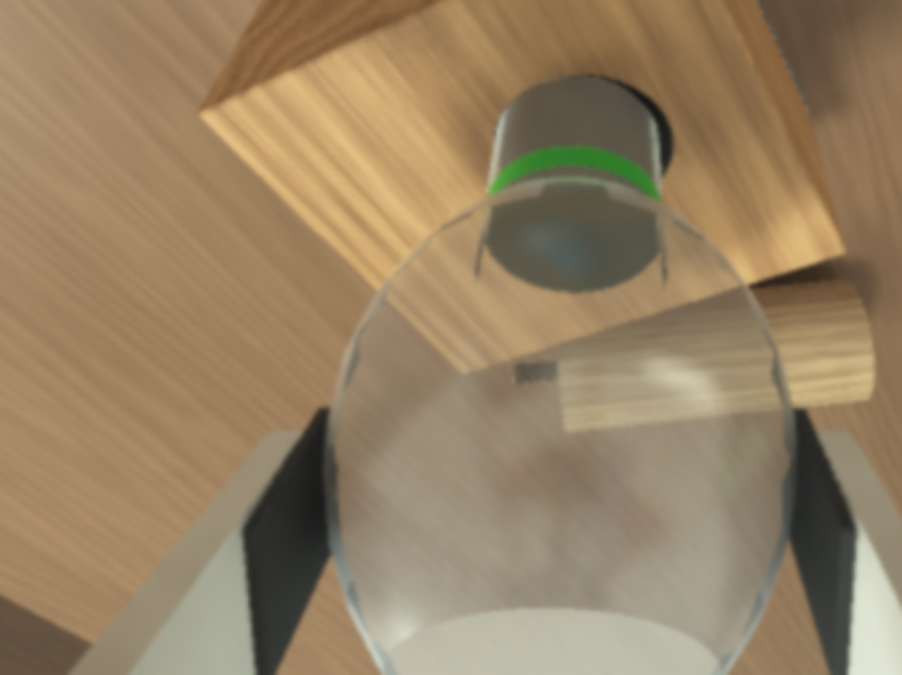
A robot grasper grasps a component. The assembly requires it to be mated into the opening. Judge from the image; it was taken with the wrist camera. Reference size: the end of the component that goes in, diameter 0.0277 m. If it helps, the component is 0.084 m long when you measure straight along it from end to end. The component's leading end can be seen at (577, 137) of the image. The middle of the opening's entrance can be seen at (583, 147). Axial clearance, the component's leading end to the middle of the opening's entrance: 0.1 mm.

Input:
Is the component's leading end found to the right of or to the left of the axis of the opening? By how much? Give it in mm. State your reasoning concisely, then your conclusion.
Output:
Tip at (577, 137), opening at (583, 147)
Gap along the axis ≈ 0.1 mm
Pushed straight in, it lands at (577, 137)
Its miss has a component of 6.9 px left
Scale that way ≈ 5.78 px/mm
Offset = 6.9 / 5.78 = 1.2 mm
Answer: 1.2 mm left
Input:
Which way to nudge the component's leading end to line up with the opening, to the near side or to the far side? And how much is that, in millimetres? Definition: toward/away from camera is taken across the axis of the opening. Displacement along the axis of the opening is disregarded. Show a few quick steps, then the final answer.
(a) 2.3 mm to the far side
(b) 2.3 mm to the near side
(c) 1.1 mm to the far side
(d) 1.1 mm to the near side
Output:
Tip at (577, 137), opening at (583, 147)
Gap along the axis ≈ 0.1 mm
Pushed straight in, it lands at (577, 137)
Its miss has a component of 10.3 px to the near side
Scale that way ≈ 4.4 px/mm
Offset = 10.3 / 4.4 = 2.3 mm
Answer: a
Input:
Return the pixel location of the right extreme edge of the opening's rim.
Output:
(673, 151)
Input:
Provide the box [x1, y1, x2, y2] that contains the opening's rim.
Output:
[494, 74, 674, 211]
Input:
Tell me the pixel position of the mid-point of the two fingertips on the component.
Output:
(563, 470)
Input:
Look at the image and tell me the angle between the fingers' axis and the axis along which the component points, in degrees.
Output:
28
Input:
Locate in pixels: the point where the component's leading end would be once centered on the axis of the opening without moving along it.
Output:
(583, 148)
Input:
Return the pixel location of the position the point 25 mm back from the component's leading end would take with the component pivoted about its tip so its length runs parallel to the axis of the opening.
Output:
(572, 244)
